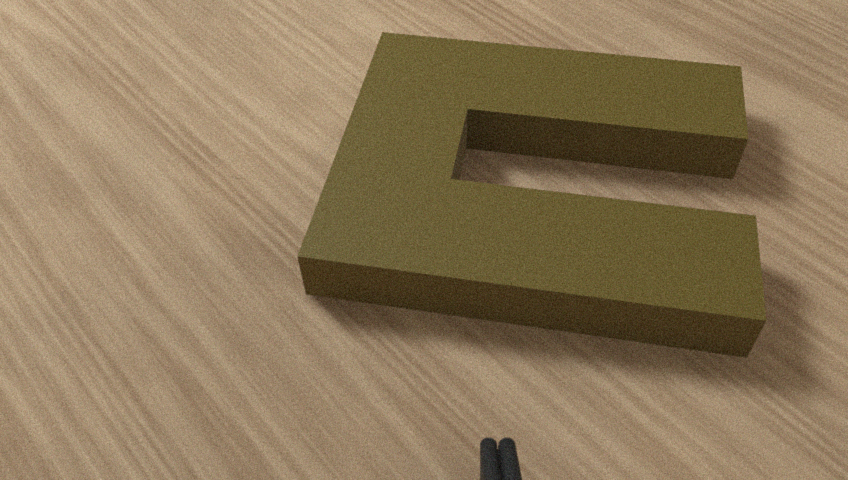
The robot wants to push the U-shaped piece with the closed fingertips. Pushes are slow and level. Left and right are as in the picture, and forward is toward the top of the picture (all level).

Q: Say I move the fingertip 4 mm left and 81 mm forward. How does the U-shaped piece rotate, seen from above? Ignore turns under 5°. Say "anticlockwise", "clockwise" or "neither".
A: clockwise

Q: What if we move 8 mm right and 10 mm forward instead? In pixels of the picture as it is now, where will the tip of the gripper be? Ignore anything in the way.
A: [535, 421]
